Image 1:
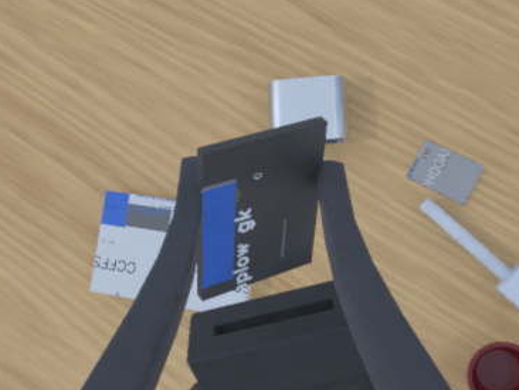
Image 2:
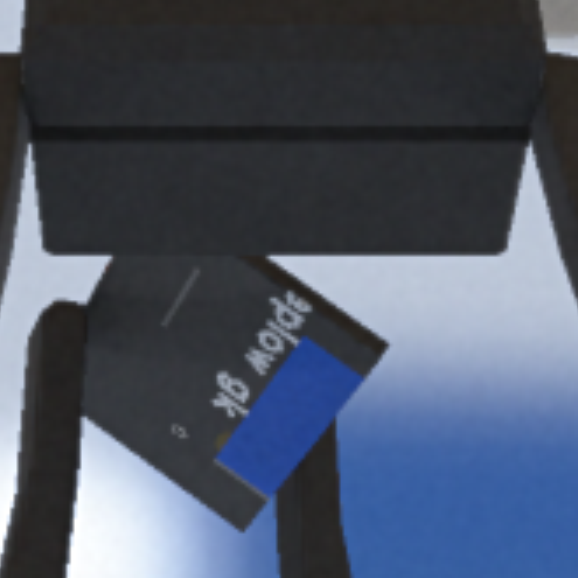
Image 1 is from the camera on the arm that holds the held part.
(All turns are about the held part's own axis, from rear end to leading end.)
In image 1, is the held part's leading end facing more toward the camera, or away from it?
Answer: Away
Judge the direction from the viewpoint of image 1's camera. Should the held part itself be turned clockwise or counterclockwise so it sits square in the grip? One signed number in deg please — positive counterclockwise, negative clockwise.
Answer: -29.8
